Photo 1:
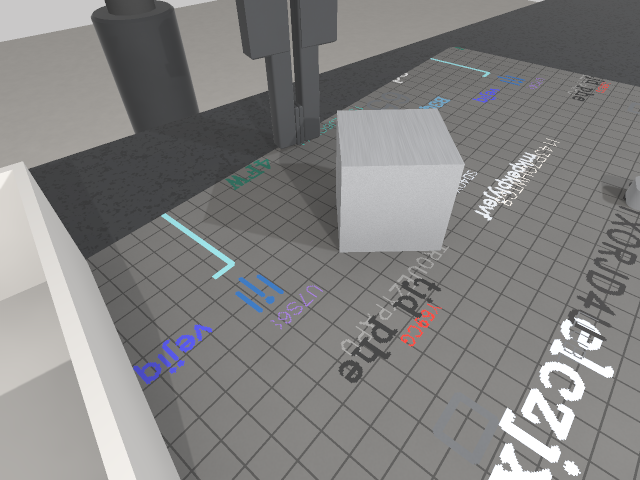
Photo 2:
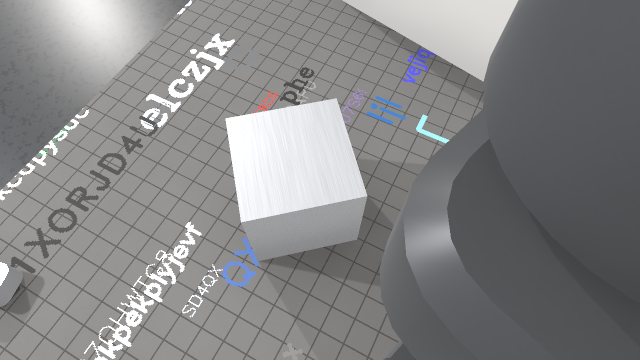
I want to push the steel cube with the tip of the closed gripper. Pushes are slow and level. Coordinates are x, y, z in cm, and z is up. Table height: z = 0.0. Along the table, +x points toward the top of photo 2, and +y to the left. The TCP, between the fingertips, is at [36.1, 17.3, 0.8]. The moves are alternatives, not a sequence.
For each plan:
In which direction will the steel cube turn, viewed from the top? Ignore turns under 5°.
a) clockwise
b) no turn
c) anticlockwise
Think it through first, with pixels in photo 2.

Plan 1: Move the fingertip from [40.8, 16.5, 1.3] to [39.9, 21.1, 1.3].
Center of mass: [295, 183]
Path: [442, 208] to [343, 227]
Looking along the push, its line passes 2.1 cm left of the center of mass.
Pushing on the left turns it clockwise.
Answer: a

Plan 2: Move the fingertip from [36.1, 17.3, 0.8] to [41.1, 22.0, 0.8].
Center of mass: [295, 183]
Path: [436, 315] to [324, 207]
Looking along the push, its line passes 0.6 cm right of the center of mass.
Pushing on the right turns it counterclockwise.
Answer: c

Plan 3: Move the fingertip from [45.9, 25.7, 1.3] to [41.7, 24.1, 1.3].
Center of mass: [295, 183]
Path: [254, 120] to [280, 191]
Looking along the push, its line passes 0.7 cm right of the center of mass.
Pushing on the right turns it counterclockwise.
Answer: c

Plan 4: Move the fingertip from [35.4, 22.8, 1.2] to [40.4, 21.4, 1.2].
Center of mass: [295, 183]
Path: [306, 331] to [338, 217]
Looking along the push, its line passes 2.2 cm right of the center of mass.
Pushing on the right turns it counterclockwise.
Answer: c

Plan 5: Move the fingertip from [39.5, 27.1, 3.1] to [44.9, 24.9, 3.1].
Center of mass: [295, 183]
Path: [204, 220] to [265, 114]
Looking along the push, its line passes 2.7 cm left of the center of mass.
Pushing on the left turns it clockwise.
Answer: a
